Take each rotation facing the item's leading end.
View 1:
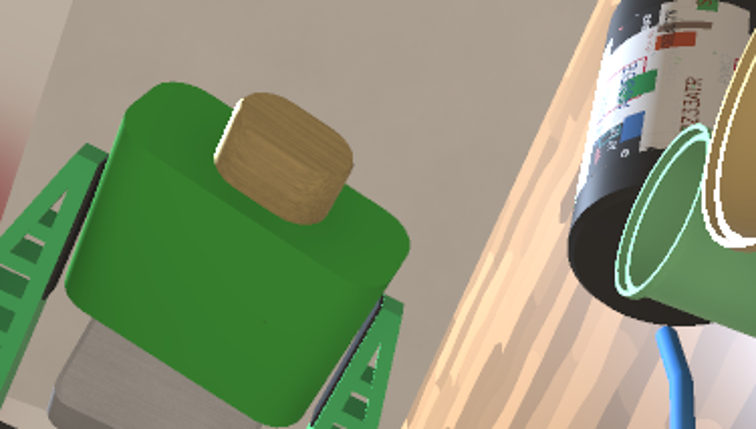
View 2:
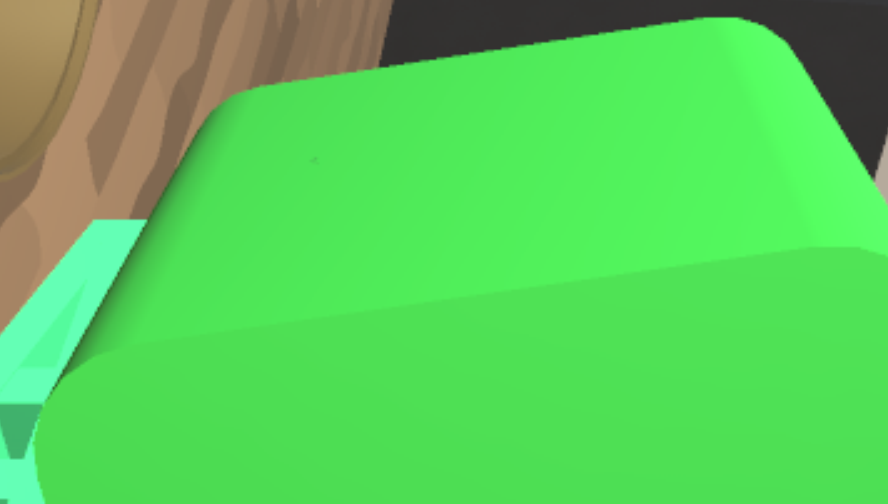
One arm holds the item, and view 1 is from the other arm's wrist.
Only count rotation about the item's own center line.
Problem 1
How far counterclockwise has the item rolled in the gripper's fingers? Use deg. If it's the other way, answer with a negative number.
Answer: -10
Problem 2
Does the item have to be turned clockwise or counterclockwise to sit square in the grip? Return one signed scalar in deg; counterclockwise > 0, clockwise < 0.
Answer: 10
